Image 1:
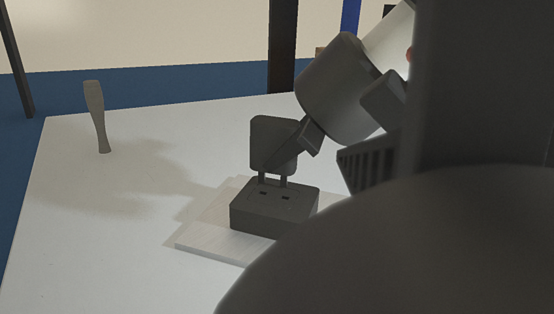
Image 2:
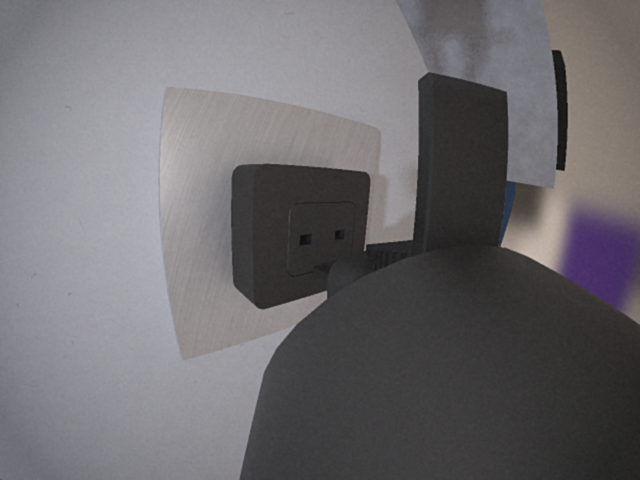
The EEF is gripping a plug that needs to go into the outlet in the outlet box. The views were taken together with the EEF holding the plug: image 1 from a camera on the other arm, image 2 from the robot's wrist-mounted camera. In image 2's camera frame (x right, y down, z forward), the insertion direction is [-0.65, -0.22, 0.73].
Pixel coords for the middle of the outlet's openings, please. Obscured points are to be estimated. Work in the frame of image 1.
(273, 195)

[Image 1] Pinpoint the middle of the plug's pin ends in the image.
(272, 184)

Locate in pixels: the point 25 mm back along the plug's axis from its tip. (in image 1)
(273, 161)

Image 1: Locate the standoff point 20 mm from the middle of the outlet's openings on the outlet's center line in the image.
(274, 176)

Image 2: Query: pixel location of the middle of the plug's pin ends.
(334, 263)

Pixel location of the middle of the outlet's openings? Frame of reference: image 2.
(324, 237)

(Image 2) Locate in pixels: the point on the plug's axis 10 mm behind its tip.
(348, 269)

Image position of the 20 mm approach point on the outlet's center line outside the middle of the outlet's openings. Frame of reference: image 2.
(354, 247)

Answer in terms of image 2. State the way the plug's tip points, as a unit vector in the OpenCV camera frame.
[-0.64, -0.22, 0.73]

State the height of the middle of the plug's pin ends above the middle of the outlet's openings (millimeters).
1.9

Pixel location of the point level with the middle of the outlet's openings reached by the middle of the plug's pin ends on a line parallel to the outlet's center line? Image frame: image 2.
(331, 262)

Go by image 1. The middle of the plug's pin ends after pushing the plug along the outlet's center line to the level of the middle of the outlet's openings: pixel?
(272, 186)

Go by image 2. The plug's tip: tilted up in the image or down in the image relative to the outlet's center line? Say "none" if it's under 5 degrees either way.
none

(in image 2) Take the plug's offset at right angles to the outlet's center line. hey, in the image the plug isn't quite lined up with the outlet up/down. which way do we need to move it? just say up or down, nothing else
up

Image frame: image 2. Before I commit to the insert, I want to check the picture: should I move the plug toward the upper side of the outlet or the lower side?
Move it toward the upper side in the picture.

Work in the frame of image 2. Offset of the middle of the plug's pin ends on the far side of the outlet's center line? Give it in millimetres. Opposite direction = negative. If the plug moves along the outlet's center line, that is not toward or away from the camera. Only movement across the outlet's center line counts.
11.5

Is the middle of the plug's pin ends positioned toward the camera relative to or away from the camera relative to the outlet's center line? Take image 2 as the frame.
Away
